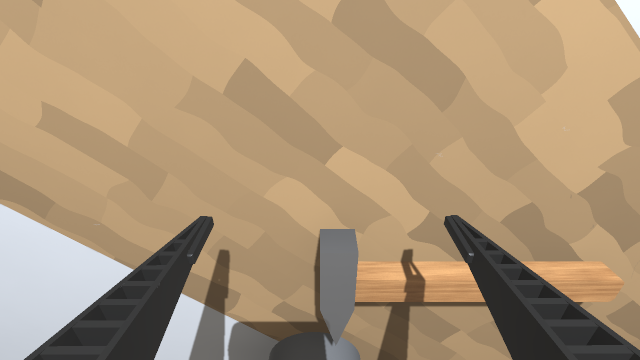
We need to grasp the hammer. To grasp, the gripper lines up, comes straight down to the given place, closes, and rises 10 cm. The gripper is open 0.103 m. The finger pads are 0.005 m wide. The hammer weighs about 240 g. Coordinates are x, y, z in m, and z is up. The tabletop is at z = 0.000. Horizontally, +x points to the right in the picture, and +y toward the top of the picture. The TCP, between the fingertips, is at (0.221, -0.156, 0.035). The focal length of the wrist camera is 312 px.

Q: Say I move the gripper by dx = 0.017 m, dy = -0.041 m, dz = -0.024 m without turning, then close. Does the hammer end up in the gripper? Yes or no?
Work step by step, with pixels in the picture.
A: Open fingertips: (266, 253) and (444, 252)
Their height above the table: 0.011 m
Way in: clear.
The fingers overlap it by 0.010 m from their tips.
Width at the pads: 0.020 m
Once gripped, the pads press on it about 5° from head-on.
Weight: about 240 g
Center of mass: (353, 281), 0.026 m horizontally from the middle of where it's gripped
The pads can hold that.
Answer: Yes
